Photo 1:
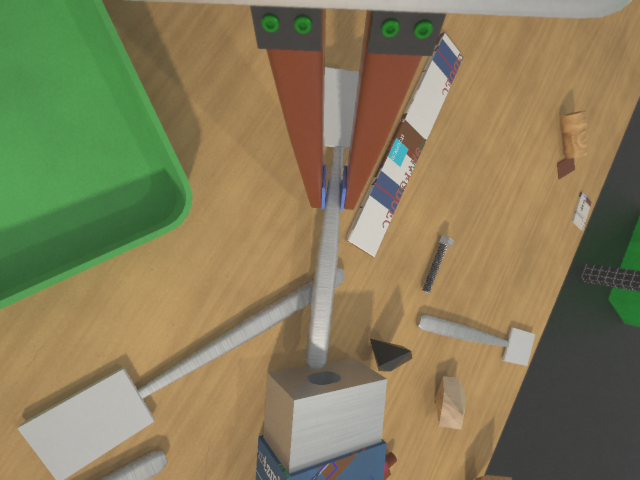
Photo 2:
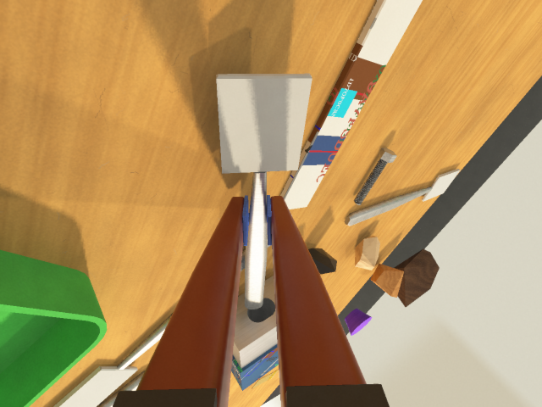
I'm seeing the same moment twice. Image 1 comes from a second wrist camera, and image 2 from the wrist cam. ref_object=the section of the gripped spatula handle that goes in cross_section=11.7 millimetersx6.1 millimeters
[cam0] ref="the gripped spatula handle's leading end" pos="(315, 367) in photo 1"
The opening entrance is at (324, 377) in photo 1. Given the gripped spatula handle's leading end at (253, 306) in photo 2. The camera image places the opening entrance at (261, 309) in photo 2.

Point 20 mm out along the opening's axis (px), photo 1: (327, 341)
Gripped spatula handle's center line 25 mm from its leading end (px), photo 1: (320, 322)
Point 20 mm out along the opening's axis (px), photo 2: (261, 296)
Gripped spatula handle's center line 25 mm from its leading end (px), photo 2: (254, 287)
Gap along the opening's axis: 5.2 mm
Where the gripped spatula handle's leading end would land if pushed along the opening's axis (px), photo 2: (253, 310)
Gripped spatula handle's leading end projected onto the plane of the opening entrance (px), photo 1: (314, 377)

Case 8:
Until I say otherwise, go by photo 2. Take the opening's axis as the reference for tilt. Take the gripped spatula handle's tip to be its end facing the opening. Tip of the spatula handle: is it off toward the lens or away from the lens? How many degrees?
Toward the lens, 2°

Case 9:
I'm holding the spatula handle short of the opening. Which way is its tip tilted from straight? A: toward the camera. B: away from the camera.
A

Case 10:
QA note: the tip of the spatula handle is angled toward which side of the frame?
Left

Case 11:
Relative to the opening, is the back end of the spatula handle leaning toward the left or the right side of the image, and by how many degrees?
Toward the right side, 2 degrees

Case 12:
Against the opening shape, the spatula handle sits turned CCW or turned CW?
CW

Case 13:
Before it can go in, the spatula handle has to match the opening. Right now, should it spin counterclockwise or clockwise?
counterclockwise

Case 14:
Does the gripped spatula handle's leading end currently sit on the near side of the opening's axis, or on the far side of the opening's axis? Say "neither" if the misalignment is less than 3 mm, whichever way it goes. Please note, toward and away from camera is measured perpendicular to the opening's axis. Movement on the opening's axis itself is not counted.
neither

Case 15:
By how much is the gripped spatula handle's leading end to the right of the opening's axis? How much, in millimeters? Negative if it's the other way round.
-5.2

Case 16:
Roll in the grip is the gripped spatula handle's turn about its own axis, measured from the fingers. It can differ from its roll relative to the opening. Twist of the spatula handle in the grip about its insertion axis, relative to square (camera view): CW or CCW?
CCW
